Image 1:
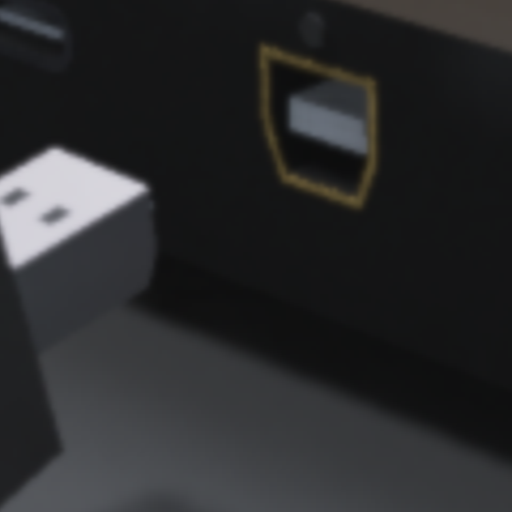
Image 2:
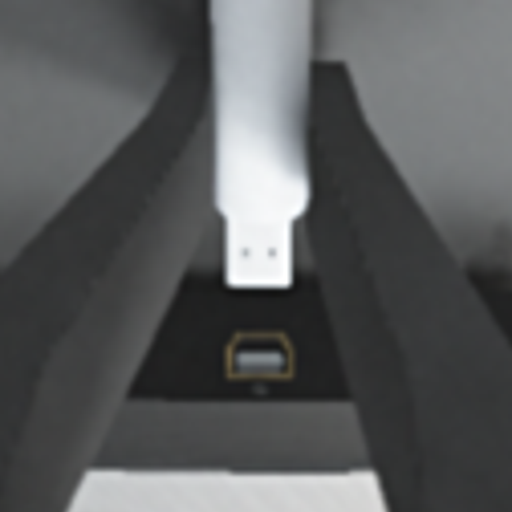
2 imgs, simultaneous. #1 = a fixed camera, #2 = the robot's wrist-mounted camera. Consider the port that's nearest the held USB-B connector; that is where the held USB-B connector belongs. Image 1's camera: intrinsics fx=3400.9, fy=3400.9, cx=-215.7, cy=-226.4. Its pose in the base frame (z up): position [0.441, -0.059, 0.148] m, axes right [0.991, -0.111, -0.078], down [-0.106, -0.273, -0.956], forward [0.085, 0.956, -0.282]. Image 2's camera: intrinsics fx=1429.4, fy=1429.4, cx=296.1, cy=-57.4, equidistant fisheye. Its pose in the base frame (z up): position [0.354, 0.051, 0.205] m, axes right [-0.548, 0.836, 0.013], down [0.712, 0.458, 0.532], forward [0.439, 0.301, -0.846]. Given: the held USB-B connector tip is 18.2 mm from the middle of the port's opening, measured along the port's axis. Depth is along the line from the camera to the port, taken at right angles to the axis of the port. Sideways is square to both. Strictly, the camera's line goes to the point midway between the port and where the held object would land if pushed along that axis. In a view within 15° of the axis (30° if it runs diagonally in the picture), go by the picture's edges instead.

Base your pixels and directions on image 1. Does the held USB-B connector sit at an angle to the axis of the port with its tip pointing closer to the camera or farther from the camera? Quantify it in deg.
closer, 4 degrees
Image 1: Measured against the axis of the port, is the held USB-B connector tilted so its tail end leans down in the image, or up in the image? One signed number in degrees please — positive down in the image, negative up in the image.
6
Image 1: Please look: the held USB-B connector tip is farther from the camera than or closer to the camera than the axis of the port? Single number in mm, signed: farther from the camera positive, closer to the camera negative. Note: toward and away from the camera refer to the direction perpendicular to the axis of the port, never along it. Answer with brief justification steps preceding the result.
Image 1: tip at x=110, y=218, port at x=319, y=129
Image 2: tip at x=259, y=269, port at x=259, y=355
Let g be the gap along the axis, d the offset away from image 1's camera, and s the offset downward in image 1
s ≈ 0.0 mm
In image 1 it looks 13.6 mm out along the axis: 0.74 g + 0.67 d = 13.6
In image 2 it looks 0.0 mm across the axis (right is positive): 0.86 d - 0.51 s = 0.0
Solving: g = 18.4 mm, d = 0.0 mm
Answer: 0.0
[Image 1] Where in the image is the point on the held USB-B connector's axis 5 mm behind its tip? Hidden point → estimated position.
x=50, y=254
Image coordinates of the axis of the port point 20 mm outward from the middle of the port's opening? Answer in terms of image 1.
x=89, y=228
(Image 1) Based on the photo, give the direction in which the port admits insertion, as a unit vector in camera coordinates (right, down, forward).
[0.78, -0.24, 0.58]
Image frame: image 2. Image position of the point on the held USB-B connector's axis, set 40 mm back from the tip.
x=261, y=16
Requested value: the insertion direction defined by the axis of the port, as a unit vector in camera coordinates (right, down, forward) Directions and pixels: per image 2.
[-0.02, 0.85, 0.53]
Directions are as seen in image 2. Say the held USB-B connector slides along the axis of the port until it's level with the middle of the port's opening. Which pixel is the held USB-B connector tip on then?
x=260, y=355
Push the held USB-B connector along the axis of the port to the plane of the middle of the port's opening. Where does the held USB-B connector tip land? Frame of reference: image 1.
x=318, y=129
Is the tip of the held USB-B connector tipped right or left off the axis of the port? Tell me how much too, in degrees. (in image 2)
0 degrees
